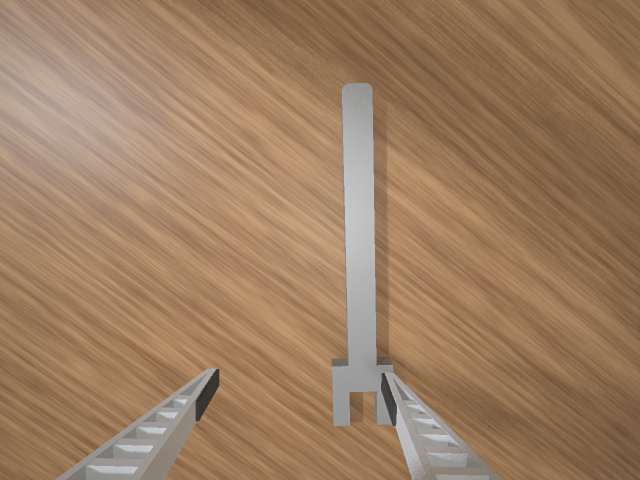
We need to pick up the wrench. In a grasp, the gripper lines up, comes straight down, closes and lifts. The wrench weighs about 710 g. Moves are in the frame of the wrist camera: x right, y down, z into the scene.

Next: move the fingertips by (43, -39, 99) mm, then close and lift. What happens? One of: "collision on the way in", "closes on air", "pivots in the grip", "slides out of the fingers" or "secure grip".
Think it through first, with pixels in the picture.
Open fingertips: (311, 275) and (410, 277)
Their height above the table: 5 mm
Way in: clear.
The fingers overlap it by 8 mm from their tips.
Width at the pads: 22 mm
Once gripped, the pads press on it head-on.
Weight: about 710 g
Center of mass: (359, 278), 2 mm horizontally from the middle of where it's gripped
The pads can hold that.
Answer: secure grip

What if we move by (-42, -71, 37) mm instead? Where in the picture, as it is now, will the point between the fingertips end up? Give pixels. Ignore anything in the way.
(235, 236)

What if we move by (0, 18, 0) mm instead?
(300, 414)

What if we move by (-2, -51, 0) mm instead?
(296, 275)

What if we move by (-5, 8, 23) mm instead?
(293, 376)

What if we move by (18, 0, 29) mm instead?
(334, 356)

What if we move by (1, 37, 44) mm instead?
(306, 407)

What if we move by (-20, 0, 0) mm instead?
(259, 379)

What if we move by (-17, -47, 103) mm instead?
(287, 265)
